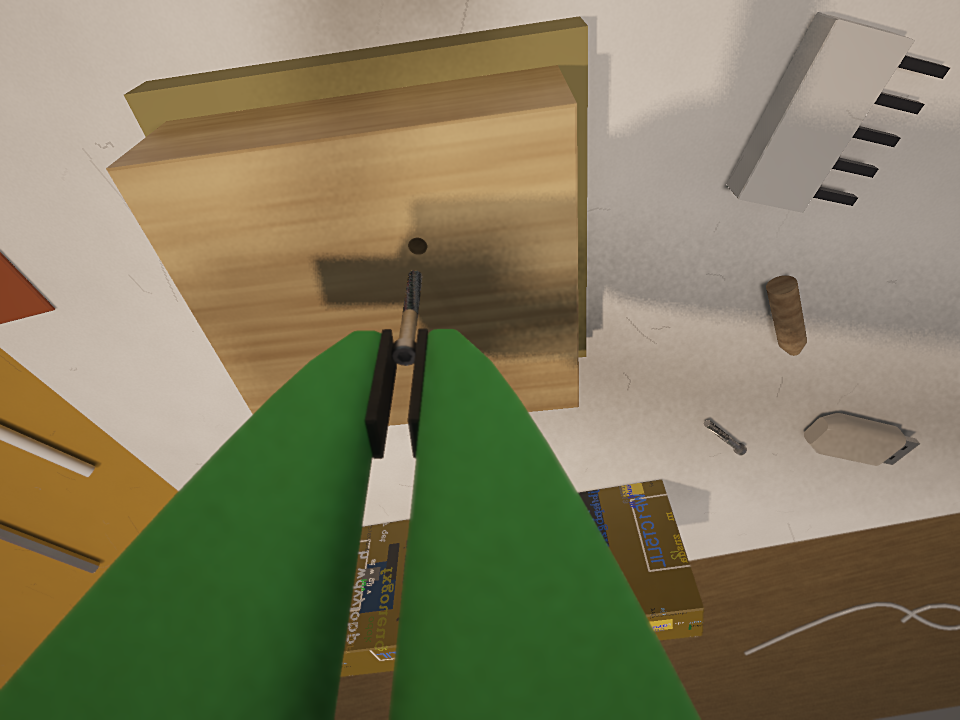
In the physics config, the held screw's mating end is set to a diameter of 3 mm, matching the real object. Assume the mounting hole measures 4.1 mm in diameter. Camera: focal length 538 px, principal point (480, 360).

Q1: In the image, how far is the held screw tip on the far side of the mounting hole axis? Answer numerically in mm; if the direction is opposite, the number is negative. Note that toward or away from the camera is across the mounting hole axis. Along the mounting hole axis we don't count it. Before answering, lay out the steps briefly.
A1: Tip at (415, 275), mounting hole at (417, 246)
Gap along the axis ≈ 6.5 mm
Pushed straight in, it lands at (417, 259)
Its miss has a component of 13.0 px away from the camera
Scale that way ≈ 4.09 px/mm
Offset = 13.0 / 4.09 = 3.2 mm
Answer: 3.2
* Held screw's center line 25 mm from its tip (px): (404, 355)
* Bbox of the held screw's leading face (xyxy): [408, 269, 422, 282]
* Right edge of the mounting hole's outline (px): (427, 247)
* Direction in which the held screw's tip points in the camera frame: [-0.02, -0.66, 0.75]
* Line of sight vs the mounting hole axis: 30°
